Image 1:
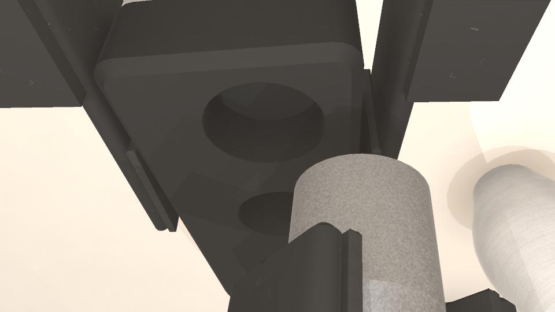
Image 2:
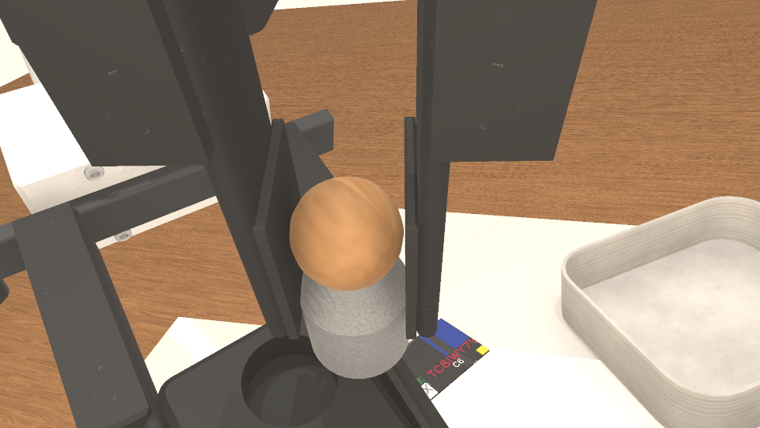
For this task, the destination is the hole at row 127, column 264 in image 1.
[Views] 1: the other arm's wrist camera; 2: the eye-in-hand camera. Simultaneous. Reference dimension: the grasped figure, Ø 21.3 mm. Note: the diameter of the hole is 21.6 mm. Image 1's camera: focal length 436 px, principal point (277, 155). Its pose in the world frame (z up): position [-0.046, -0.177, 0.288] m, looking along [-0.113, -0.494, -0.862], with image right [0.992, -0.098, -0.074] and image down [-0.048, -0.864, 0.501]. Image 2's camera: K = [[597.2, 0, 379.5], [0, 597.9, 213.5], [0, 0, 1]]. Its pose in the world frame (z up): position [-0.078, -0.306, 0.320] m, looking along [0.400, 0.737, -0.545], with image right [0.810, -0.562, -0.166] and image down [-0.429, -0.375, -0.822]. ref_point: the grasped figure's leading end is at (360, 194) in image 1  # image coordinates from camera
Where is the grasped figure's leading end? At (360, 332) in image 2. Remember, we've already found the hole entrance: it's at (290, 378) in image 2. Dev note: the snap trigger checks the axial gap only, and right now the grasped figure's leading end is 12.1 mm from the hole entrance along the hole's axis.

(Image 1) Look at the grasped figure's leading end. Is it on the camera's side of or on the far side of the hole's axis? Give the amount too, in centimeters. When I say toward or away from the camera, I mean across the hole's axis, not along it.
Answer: far side, 0.32 cm
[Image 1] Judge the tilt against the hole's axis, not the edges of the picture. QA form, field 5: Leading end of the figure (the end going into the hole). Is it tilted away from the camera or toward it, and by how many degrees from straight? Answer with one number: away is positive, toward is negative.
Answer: 4°
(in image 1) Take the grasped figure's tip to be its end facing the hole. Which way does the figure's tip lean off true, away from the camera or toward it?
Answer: Away
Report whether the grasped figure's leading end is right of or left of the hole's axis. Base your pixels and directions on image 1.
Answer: right
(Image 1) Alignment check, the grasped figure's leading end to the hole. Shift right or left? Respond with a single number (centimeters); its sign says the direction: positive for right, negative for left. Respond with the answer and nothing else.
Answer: -1.59
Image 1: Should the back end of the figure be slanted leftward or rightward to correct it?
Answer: It should be slanted rightward.
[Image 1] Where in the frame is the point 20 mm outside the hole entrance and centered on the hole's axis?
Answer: (257, 231)
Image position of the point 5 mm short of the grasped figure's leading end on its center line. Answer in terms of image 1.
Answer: (360, 221)
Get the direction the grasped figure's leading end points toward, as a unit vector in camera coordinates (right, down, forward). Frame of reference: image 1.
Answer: [0.12, -0.76, 0.64]
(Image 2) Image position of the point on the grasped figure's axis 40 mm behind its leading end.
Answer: (344, 218)
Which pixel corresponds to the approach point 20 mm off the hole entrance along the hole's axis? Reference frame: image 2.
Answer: (285, 339)
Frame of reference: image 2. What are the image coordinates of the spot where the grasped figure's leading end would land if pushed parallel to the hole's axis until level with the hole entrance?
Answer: (357, 355)
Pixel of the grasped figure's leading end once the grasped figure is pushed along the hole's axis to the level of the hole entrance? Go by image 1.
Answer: (354, 136)
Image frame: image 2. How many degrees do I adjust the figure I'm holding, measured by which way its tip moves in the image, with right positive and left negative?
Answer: -6°
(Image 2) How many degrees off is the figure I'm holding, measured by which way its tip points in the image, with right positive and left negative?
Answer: 6°
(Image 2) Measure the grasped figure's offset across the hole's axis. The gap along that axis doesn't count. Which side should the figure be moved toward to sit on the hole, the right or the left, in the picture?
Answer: left
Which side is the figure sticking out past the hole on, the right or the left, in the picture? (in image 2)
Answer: right
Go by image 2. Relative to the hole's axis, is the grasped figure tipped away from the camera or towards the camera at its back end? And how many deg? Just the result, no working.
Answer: away, 1°
